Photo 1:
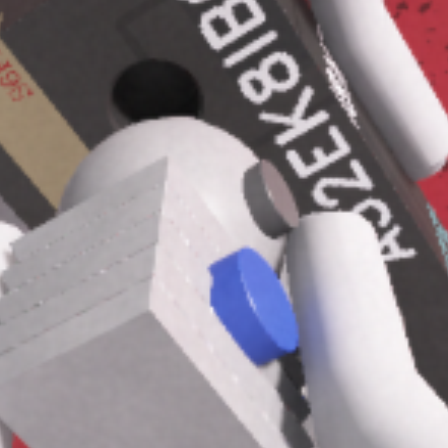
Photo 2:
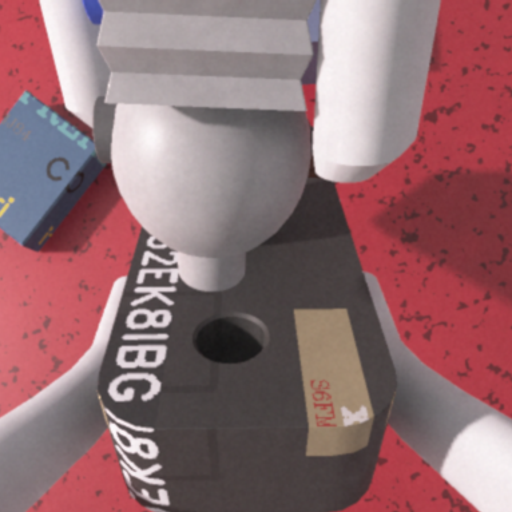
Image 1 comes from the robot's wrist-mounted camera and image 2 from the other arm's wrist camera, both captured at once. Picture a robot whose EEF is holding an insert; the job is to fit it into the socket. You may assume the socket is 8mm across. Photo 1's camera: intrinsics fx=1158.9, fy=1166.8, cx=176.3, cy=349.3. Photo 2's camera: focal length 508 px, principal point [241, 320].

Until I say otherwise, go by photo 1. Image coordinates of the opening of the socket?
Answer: [155, 105]
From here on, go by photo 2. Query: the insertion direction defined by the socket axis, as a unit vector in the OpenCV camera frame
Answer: [0.02, 0.76, 0.65]
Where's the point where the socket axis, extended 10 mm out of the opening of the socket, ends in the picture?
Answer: [227, 263]
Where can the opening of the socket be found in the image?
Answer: [230, 336]
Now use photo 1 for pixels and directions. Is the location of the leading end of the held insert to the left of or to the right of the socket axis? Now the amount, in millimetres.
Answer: 2.2 mm right
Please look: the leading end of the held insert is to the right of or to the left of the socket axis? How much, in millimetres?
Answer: 2.2 mm right
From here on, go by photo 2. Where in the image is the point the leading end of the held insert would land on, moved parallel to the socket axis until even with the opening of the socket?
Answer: [215, 328]
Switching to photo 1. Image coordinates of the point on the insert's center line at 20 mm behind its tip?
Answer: [164, 293]
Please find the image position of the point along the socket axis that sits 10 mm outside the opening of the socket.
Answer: [153, 162]
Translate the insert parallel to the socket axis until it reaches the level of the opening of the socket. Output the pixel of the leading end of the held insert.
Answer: [180, 107]
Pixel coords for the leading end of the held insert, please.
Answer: [180, 151]
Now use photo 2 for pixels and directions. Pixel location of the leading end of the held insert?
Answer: [211, 271]
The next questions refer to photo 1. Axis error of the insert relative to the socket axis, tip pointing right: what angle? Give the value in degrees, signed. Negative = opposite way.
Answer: 4
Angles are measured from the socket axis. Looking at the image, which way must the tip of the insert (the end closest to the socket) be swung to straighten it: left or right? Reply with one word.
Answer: left
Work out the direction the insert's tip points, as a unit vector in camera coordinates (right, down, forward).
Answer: [0.06, -0.63, 0.77]
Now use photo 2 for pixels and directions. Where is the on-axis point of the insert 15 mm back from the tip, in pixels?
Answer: [211, 132]
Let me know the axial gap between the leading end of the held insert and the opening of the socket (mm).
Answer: 8.0
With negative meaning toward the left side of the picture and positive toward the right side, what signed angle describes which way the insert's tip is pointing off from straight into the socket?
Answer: -3°
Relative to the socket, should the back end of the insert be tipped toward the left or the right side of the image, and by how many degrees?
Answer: Toward the left side, 3 degrees
